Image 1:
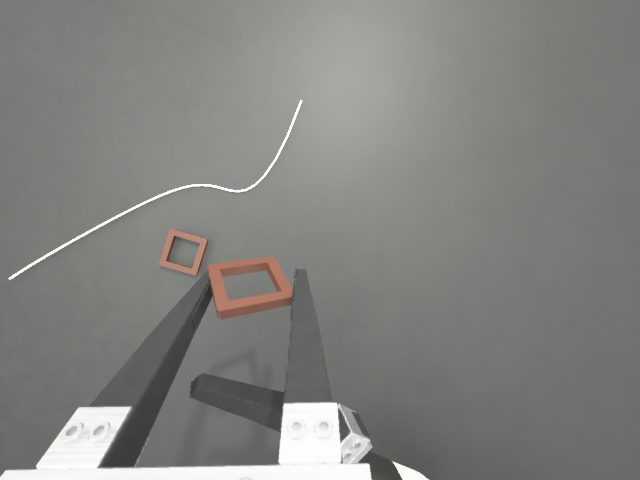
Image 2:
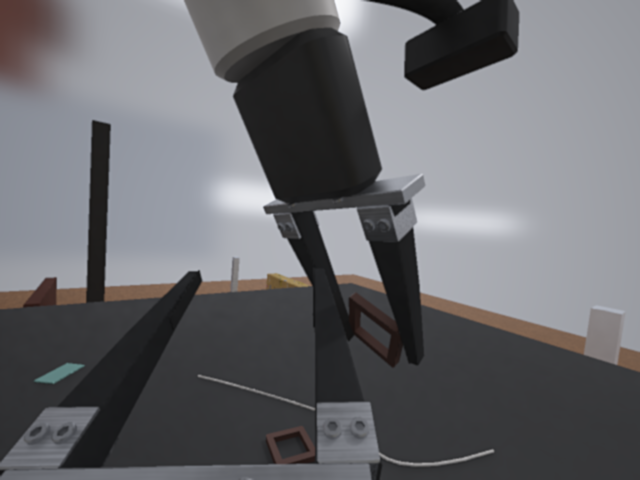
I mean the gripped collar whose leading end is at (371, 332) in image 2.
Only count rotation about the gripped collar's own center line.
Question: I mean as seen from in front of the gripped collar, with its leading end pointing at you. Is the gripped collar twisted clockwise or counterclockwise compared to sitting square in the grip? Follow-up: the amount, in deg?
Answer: 24 degrees clockwise

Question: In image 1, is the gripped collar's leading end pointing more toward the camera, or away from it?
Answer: away
